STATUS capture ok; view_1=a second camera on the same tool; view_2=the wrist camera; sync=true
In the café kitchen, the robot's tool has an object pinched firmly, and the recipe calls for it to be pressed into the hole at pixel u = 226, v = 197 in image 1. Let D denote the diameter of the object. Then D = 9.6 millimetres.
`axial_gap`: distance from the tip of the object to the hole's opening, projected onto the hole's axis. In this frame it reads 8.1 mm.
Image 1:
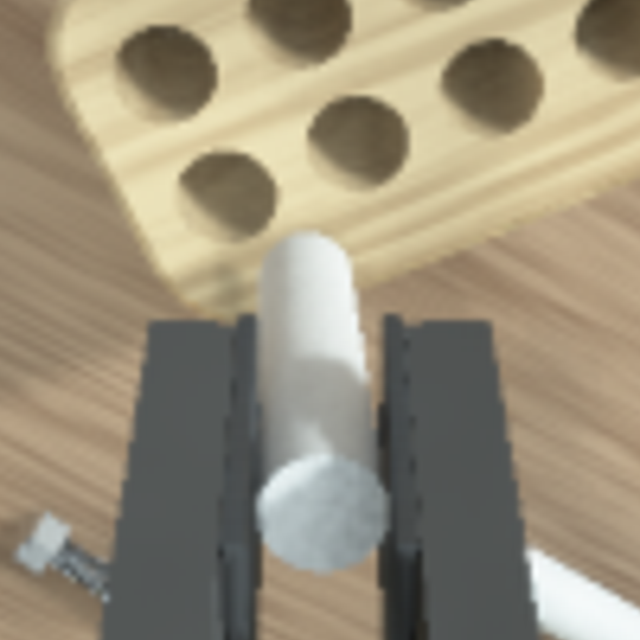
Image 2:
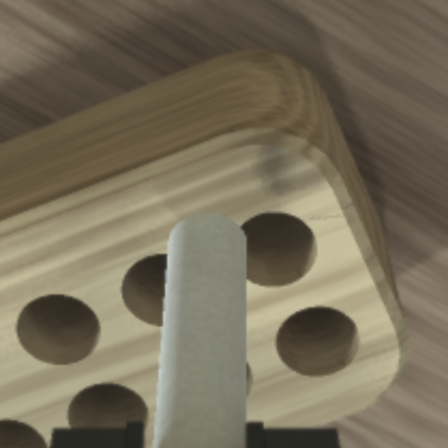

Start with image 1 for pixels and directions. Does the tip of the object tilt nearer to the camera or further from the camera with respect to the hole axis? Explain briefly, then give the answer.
If it were straight, the object would be seen about 28° from end-on
It's seen about 18° from end-on
Its back end leans 28 - 18 = 10° nearer to the camera, so its tip points further from the camera
Final answer: Further
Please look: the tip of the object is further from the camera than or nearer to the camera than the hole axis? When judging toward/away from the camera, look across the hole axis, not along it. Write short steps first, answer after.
Image 1: tip at [305, 276], hole at [226, 197]
Image 2: tip at [207, 243], hole at [273, 250]
Let g be the gap along the axis, d the offset away from image 1's camera, and s the offset to the right in image 1
s ≈ 8.9 mm
In image 1 it looks 7.6 mm out along the axis: 0.42 g + 0.9 d - 0.05 s = 7.6
In image 2 it looks -1.4 mm out along the axis: 0.5 g - 0.85 d - 0.13 s = -1.4
Solving: g = 8.2 mm, d = 5.1 mm
Final answer: Further
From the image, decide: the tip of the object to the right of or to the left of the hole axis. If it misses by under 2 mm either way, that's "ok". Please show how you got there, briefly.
Tip at [305, 276], hole at [226, 197]
Gap along the axis ≈ 8.1 mm
Pushed straight in, it lands at [305, 242]
Its miss has a component of 80.8 px to the right
Scale that way ≈ 9.06 px/mm
Offset = 80.8 / 9.06 = 8.9 mm
Final answer: Right
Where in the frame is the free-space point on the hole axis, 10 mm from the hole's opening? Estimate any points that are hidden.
[222, 237]
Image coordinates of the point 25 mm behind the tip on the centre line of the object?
[311, 359]
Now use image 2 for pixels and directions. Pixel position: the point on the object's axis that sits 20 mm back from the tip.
[203, 357]
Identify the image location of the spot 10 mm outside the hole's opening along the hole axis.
[277, 290]
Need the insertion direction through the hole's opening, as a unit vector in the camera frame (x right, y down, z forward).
[0.01, -0.44, 0.90]
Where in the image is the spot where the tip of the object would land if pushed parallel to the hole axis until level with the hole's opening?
[207, 212]
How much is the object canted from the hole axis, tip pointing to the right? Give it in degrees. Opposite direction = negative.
2
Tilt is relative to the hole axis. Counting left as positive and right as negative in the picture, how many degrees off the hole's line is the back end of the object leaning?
2°
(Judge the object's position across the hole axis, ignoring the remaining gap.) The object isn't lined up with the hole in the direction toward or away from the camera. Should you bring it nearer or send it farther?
Farther
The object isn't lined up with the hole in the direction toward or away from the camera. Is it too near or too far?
Too near
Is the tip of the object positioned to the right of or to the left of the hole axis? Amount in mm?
8.3 mm left
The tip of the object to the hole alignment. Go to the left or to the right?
Right
